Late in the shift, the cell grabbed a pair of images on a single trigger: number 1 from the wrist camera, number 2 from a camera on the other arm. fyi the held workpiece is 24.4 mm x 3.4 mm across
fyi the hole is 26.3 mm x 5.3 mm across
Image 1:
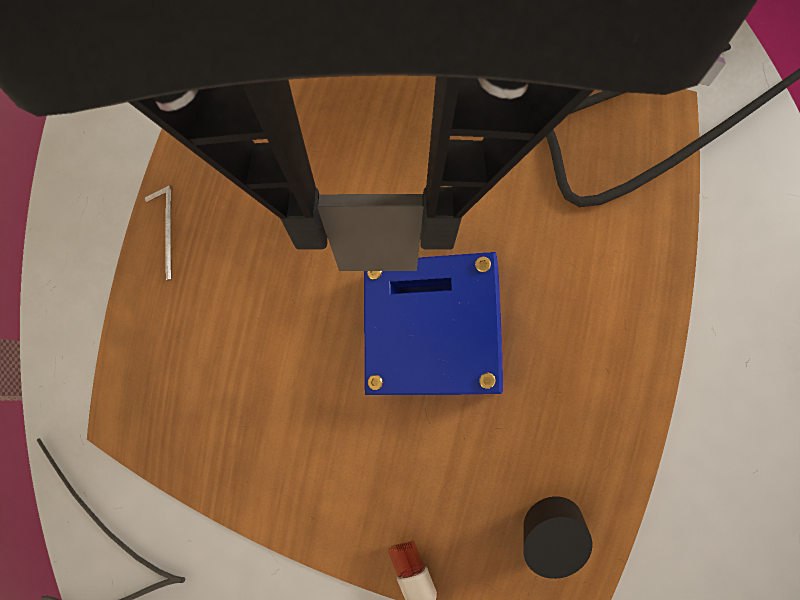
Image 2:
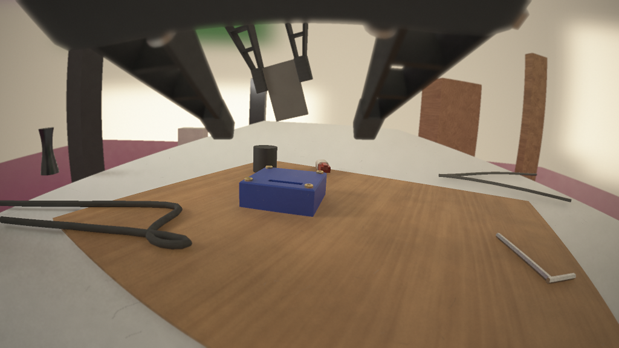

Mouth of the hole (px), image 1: (420, 285)
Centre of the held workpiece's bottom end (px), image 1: (377, 266)
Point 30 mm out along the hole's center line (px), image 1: (401, 270)
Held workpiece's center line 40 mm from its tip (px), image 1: (370, 202)
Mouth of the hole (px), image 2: (285, 182)
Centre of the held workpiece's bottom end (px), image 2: (292, 117)
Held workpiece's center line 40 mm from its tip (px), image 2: (278, 64)
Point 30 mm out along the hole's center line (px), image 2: (286, 142)
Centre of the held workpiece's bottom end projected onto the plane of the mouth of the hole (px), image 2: (289, 181)
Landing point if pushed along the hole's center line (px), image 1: (413, 291)
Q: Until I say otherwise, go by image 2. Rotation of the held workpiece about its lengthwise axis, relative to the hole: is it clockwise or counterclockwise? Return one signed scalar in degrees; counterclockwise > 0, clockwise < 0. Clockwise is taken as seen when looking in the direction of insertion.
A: 0
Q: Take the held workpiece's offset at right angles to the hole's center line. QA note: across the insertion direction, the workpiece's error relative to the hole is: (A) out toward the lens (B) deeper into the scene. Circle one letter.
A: B
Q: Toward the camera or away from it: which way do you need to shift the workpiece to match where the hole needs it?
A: Toward
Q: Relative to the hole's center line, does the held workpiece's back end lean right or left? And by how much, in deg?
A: Left, 17°
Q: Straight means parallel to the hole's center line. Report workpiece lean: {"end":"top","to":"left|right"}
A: {"end":"top","to":"left"}
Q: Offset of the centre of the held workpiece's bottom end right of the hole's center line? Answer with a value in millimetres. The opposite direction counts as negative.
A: +3.4
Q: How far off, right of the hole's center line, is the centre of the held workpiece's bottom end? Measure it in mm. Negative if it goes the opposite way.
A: +3.4
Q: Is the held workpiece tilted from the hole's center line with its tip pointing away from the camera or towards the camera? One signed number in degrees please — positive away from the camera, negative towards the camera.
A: +4
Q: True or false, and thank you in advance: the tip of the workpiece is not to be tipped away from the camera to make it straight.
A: True
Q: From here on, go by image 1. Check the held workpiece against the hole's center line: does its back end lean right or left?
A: Right
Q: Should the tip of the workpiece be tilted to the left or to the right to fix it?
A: The tip should be tilted to the right.
